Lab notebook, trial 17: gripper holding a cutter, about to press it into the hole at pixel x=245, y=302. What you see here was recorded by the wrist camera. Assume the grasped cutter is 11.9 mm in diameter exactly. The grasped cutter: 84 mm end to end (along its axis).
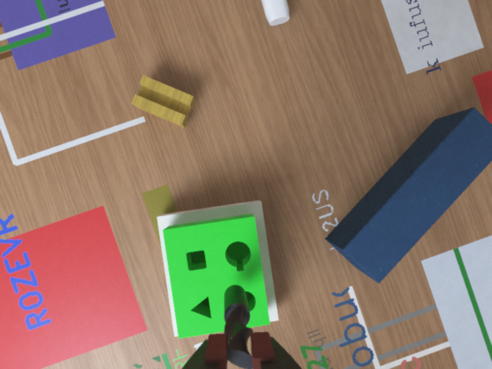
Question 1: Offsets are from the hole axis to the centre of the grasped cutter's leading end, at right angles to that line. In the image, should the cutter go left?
No

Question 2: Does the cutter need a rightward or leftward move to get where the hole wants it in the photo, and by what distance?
Rightward, 5.2 mm

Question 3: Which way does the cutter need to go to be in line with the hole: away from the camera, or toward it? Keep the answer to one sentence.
It needs to go away from the camera.

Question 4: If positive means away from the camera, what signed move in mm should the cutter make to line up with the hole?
+7.4 mm

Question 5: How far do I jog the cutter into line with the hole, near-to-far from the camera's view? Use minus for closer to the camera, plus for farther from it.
+7.4 mm
